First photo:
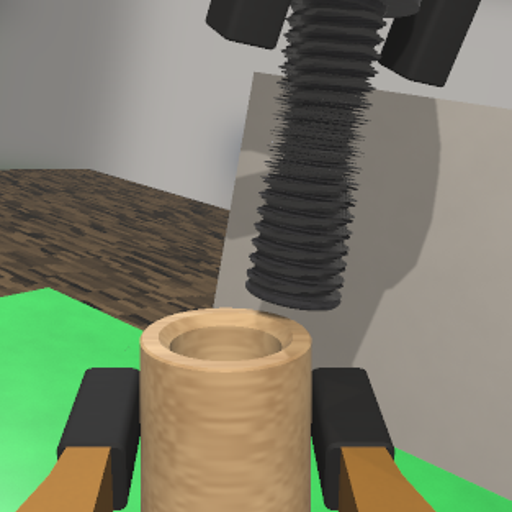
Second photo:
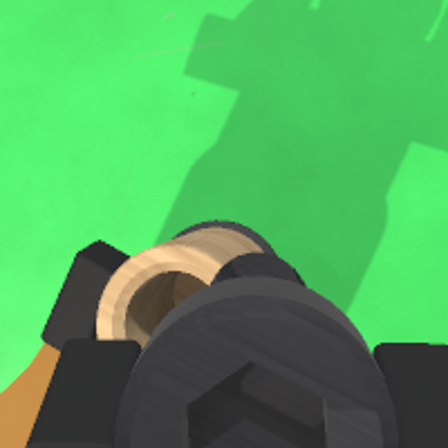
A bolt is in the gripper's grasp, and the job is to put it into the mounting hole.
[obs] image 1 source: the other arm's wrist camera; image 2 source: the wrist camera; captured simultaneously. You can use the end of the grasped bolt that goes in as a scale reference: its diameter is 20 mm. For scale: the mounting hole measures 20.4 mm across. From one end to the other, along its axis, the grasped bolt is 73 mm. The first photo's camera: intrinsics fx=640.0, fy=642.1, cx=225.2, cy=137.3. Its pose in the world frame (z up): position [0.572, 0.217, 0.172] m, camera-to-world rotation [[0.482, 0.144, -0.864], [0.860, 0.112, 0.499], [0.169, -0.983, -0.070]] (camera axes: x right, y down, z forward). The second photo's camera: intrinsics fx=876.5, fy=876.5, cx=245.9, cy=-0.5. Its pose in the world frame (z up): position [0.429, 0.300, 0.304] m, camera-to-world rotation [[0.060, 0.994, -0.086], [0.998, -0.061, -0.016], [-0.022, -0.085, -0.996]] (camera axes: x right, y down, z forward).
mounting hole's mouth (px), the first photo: (225, 334)
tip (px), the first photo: (291, 296)
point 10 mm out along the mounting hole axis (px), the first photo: (225, 279)
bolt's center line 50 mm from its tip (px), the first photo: (331, 48)
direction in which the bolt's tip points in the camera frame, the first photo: [-0.16, 0.99, 0.02]
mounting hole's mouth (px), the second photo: (171, 326)
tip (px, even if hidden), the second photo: (257, 303)
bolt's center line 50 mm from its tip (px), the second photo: (256, 383)
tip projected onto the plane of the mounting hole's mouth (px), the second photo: (259, 301)
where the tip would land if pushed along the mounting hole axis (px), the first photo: (291, 312)

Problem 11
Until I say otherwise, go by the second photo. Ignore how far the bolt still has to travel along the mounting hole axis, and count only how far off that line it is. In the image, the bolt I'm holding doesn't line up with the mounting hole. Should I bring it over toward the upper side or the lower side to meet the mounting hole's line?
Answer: lower

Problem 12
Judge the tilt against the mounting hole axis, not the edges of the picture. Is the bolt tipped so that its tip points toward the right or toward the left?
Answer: Its tip points toward the left.

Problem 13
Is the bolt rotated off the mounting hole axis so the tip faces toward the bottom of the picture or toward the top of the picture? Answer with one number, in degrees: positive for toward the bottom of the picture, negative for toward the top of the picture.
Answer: -2.5

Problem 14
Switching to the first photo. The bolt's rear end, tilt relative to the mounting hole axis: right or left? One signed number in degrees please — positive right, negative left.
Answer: 8.8

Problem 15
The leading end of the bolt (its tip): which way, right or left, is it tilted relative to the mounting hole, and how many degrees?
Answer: Left, 8.8°

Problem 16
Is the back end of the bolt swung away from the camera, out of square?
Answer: Yes
